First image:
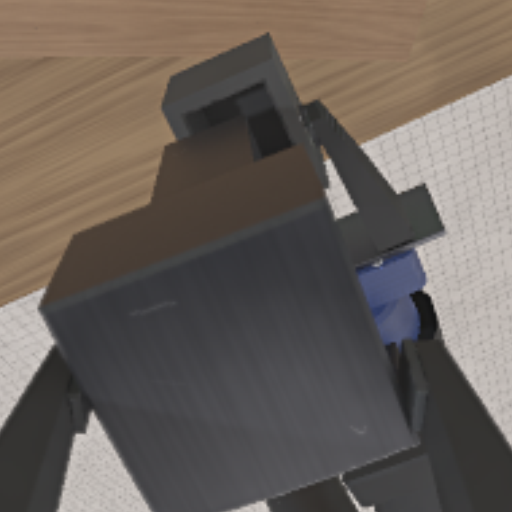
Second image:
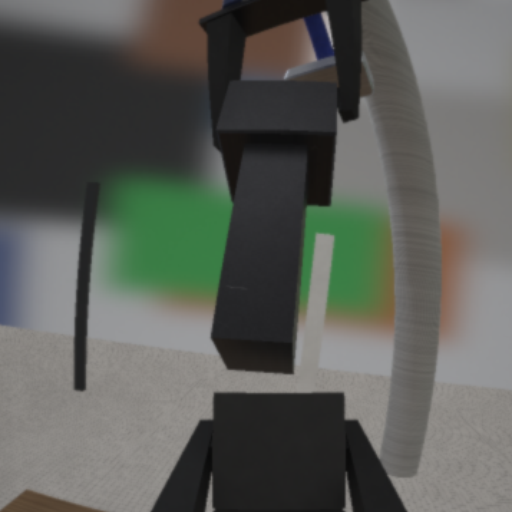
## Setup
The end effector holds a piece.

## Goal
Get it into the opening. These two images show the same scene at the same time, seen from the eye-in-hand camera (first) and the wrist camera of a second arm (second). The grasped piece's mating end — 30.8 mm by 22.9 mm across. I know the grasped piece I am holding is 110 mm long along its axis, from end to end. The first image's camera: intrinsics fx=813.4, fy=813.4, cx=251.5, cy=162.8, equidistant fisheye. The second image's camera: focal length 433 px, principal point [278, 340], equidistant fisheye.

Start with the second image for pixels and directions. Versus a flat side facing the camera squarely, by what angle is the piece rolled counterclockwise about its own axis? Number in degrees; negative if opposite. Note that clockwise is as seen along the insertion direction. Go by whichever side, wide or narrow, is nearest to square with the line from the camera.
-7
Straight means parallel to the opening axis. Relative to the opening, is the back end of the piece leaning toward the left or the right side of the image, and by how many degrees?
Toward the right side, 5 degrees
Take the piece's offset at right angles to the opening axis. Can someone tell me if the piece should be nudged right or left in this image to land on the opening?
It should be nudged right.
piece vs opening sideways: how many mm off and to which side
7.1 mm, left
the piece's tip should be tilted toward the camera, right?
no
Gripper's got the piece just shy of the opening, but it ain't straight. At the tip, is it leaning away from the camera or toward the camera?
Toward
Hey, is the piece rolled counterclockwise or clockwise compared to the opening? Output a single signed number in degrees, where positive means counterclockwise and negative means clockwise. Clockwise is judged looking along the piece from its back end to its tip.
-3
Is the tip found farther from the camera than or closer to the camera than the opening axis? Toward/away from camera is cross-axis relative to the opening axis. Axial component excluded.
closer
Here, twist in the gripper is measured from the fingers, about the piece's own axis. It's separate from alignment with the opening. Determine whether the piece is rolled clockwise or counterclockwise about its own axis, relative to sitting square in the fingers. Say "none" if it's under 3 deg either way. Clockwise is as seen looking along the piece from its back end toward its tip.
counterclockwise
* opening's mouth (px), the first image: [247, 148]
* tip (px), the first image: [226, 181]
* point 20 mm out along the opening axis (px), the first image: [247, 176]
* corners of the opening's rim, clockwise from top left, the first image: [184, 116], [262, 82], [308, 179], [232, 210]
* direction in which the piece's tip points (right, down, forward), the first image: [-0.04, -0.25, 0.97]
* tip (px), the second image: [256, 357]
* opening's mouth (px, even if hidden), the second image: [278, 401]
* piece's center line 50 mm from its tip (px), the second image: [271, 225]
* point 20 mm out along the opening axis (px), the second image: [278, 338]
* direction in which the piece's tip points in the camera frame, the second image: [-0.09, 0.93, -0.35]
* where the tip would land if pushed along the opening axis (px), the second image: [255, 400]
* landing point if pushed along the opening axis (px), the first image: [227, 162]
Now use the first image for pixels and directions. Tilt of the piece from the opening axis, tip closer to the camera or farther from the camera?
farther
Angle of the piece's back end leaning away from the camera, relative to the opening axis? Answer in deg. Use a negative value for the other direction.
-8
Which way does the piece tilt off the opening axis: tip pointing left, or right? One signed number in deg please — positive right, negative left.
-2
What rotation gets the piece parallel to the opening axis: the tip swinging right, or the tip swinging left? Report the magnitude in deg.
right, 2 deg
